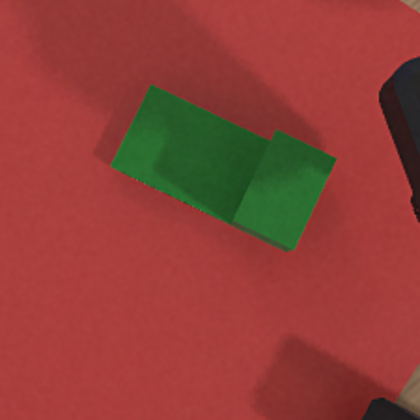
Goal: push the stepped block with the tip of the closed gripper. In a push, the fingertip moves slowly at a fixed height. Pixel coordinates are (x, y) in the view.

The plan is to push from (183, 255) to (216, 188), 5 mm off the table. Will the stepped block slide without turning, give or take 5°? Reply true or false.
false

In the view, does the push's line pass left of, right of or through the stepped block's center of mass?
Left of it

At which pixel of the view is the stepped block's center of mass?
(252, 181)
